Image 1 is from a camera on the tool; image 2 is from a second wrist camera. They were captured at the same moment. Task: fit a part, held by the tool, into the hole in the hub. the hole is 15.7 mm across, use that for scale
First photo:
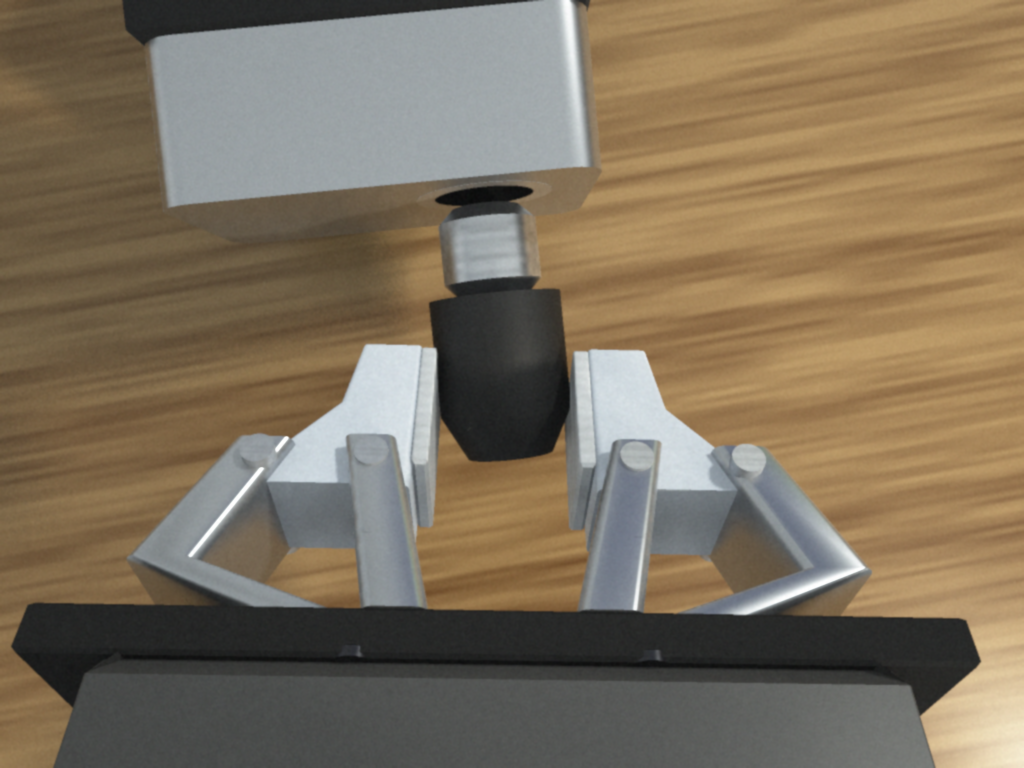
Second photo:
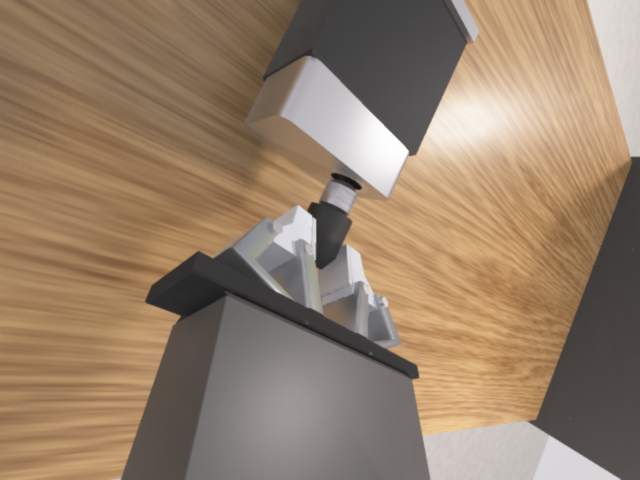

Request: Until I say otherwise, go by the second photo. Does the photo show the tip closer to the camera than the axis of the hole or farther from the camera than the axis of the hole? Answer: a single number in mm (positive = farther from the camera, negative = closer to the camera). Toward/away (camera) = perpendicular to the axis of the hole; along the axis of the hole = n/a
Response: 0.0
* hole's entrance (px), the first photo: (484, 195)
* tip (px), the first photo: (485, 208)
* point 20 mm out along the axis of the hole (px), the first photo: (497, 322)
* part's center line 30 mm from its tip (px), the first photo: (504, 396)
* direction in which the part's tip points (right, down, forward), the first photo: [-0.10, -0.99, -0.04]
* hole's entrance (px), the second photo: (346, 181)
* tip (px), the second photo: (344, 185)
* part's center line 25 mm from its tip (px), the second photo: (321, 234)
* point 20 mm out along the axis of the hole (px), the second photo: (327, 220)
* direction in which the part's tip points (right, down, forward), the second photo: [0.42, -0.90, 0.06]
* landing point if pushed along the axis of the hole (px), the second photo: (346, 181)
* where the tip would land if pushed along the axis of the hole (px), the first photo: (484, 195)
